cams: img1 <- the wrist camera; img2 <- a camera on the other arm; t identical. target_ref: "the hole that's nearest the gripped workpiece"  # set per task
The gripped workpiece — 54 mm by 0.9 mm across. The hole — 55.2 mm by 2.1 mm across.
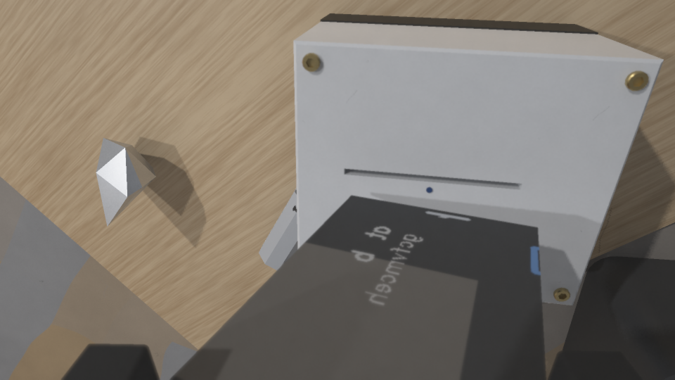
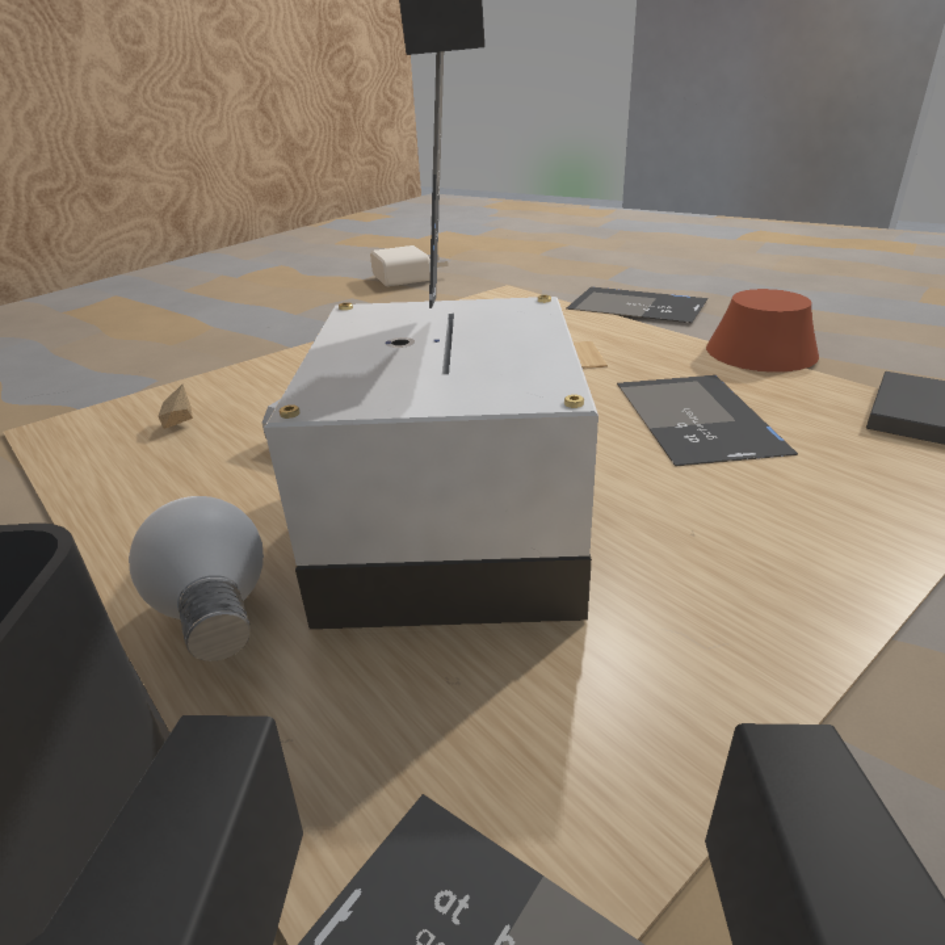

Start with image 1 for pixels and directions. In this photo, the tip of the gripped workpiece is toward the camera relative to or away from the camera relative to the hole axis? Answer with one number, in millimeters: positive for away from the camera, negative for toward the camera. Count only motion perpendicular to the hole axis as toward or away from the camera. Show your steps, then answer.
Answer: Image 1: tip at (437, 211), hole at (430, 178)
Image 2: tip at (433, 302), hole at (448, 340)
Let g be the gap along the axis, d the offset away from image 1's camera, and s the offset to the right in image 1
s ≈ 1.0 mm
In image 1 it looks 9.6 mm out along the axis: 0.44 g + 0.9 d - 0.01 s = 9.6
In image 2 it looks 11.7 mm out along the axis: 0.94 g - 0.06 d - 0.34 s = 11.7
Solving: g = 13.1 mm, d = 4.3 mm
Answer: 4.3
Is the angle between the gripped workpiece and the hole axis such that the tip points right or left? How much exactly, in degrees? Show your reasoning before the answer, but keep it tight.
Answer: Tip at (437, 211)
50 mm back along its center line: (392, 310)
If it were straight, that would be at (453, 342)
The difference has a component of 57.1 px left
At about 5.26 px/mm, that's 57.1 / 5.26 = 10.9 mm
Its tail end leans asin(10.9 / 50) = 13° that way, so its tip points right
Answer: 13 degrees right
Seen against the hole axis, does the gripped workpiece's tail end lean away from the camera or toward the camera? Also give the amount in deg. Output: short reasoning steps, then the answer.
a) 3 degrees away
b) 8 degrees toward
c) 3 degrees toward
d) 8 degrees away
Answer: Tip at (437, 211)
50 mm back along its center line: (392, 310)
If it were straight, that would be at (453, 342)
The difference has a component of 28.0 px toward the camera
At about 3.9 px/mm, that's 28.0 / 3.9 = 7.2 mm
Its tail end leans asin(7.2 / 50) = 8° that way, so its tip points away from the camera
Answer: b
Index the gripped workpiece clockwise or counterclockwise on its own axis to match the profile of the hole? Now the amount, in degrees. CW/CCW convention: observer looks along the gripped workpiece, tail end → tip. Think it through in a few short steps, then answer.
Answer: Across its tip, its midline runs from (355, 196) to (532, 227)
Matched to the hole, that would run from (355, 194) to (531, 230)
So it's rolled about 2° counterclockwise
Answer: 2 degrees clockwise
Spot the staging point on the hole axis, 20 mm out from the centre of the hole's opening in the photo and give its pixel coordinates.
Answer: (434, 210)
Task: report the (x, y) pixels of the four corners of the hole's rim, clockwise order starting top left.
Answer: (345, 168), (521, 183), (519, 189), (344, 174)
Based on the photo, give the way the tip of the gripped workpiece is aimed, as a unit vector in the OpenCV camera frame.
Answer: [0.38, -0.34, 0.86]
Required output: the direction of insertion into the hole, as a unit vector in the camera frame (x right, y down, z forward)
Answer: [0.14, -0.46, 0.88]
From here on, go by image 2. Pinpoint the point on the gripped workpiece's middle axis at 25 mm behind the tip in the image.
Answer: (435, 216)
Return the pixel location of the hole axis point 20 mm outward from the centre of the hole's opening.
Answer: (444, 278)
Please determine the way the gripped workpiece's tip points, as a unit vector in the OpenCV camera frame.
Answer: [-0.05, 0.95, 0.30]
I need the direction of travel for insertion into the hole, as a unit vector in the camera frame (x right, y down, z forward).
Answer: [0.04, 0.85, 0.53]
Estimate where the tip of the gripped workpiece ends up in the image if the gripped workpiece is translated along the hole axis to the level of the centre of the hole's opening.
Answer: (436, 343)
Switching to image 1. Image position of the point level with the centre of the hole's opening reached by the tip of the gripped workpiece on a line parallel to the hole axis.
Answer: (435, 190)
